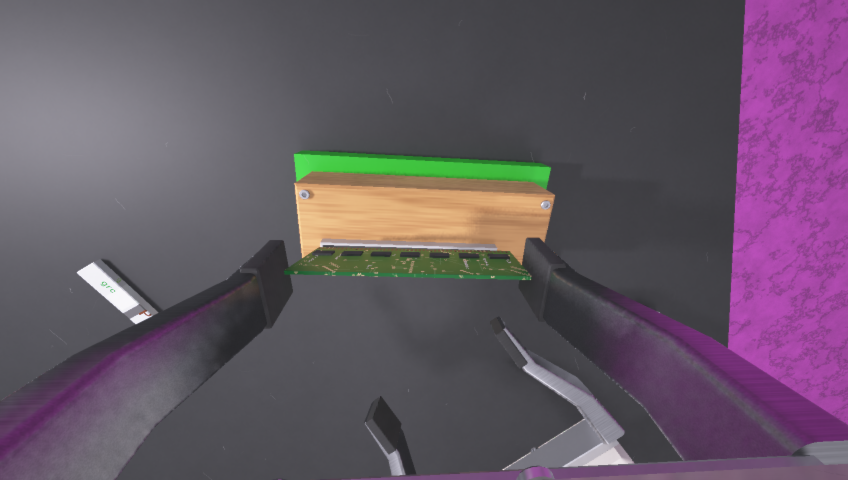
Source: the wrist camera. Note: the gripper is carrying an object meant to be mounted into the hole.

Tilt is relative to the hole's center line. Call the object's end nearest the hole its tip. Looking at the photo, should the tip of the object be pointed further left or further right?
It should be pointed further left.
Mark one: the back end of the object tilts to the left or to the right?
left
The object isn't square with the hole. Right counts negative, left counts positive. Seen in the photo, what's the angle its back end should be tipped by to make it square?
-5°
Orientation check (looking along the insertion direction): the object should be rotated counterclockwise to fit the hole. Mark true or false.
False
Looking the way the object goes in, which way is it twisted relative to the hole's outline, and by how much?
Counterclockwise, 3°
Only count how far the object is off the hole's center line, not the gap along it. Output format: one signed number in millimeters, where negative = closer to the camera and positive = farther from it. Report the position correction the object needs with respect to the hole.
7
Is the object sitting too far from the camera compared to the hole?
No
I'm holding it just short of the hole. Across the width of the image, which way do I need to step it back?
To the left.
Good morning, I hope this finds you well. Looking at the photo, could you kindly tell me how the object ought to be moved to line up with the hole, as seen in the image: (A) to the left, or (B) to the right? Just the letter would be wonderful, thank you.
A
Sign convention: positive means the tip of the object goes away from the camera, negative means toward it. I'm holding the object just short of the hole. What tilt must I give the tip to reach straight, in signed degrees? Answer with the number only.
-10
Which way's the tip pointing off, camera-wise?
Away from the camera.
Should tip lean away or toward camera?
toward
